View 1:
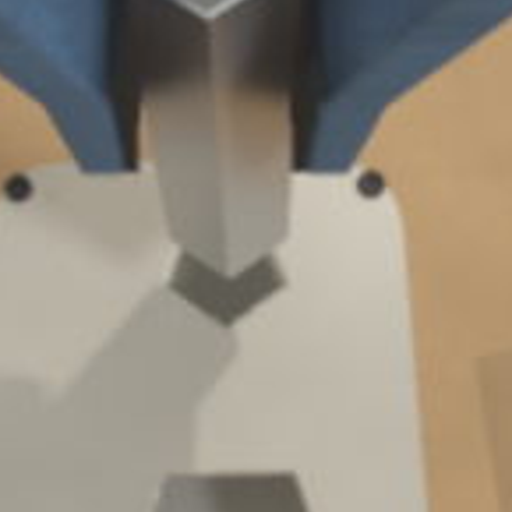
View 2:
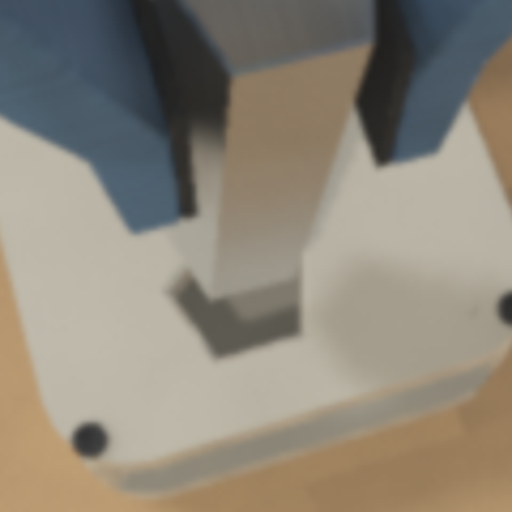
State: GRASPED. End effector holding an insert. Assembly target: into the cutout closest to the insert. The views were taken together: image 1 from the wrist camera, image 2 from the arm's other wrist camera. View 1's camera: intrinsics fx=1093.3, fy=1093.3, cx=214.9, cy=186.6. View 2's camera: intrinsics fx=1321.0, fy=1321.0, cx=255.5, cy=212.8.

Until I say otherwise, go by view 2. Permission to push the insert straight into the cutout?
No. Swing the insert's top 4.1° to the left and 3.2° further from the camera, pivoting on its tip. Then slide it straight in.
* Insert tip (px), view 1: (228, 222)
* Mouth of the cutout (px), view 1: (224, 266)
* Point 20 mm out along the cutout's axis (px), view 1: (227, 232)
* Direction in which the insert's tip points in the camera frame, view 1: [0.04, 0.42, 0.91]
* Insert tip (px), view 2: (236, 233)
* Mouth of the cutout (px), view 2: (242, 289)
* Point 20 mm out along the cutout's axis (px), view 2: (238, 248)
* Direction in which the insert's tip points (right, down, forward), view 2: [-0.06, 0.30, 0.95]
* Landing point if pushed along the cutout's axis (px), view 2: (242, 288)
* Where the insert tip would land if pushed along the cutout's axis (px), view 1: (224, 266)
